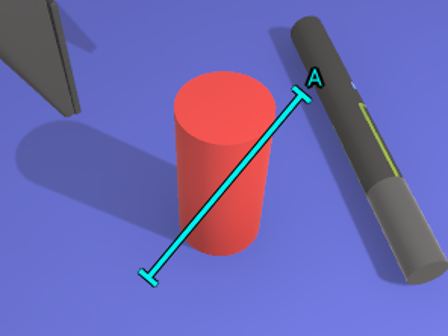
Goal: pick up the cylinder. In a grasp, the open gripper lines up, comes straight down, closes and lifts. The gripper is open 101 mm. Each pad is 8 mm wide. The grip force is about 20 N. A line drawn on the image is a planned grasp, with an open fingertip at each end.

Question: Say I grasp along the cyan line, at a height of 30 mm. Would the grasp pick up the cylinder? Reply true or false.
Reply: true
